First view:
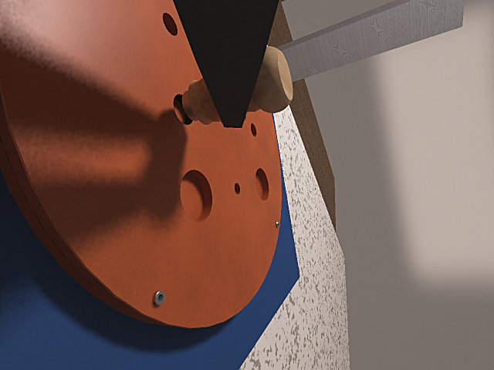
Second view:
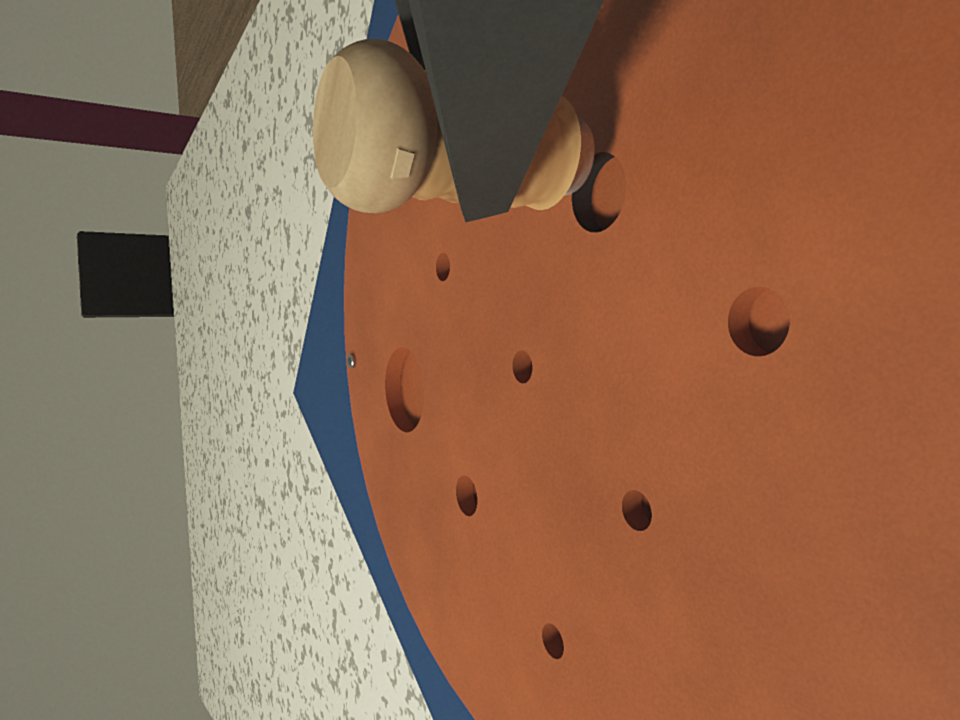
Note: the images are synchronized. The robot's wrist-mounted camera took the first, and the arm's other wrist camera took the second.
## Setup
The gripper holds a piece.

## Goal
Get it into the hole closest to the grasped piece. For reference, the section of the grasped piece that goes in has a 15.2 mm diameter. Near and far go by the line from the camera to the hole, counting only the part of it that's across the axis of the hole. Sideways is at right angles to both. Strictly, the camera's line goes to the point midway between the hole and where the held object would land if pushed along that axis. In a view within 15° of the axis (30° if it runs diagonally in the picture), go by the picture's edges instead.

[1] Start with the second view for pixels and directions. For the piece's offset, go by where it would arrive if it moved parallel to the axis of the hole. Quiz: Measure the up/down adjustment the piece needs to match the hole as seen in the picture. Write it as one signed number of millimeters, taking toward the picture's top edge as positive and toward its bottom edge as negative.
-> -6.3 mm
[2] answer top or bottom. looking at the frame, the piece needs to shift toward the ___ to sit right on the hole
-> bottom
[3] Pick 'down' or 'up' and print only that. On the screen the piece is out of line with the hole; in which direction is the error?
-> up
